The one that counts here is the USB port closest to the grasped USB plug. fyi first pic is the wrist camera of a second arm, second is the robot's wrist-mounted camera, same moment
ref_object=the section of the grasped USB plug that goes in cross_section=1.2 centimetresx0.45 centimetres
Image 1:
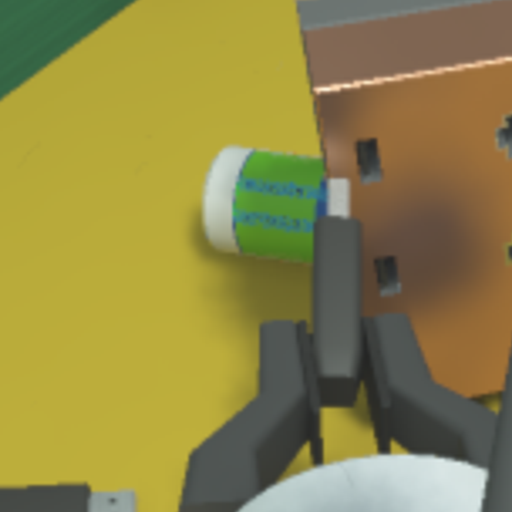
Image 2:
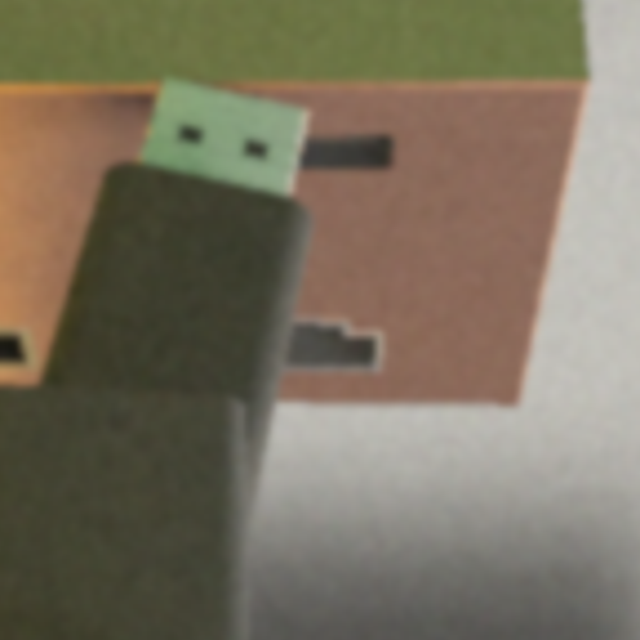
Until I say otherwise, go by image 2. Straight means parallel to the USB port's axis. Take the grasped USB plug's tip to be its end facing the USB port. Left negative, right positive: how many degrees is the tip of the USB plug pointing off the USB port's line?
9°

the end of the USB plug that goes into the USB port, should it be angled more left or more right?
left

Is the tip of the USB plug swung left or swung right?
It's swung right.

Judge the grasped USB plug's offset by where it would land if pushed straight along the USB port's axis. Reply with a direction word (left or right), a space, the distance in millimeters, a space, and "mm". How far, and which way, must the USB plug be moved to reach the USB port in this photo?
right 7.3 mm

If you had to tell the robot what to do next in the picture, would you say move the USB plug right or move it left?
I'd say move it right.

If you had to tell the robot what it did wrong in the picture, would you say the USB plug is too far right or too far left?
I'd say it's too far left.

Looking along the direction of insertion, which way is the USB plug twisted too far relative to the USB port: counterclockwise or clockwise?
clockwise

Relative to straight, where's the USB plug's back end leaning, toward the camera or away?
It's leaning toward the camera.

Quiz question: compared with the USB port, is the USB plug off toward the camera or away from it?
Toward it
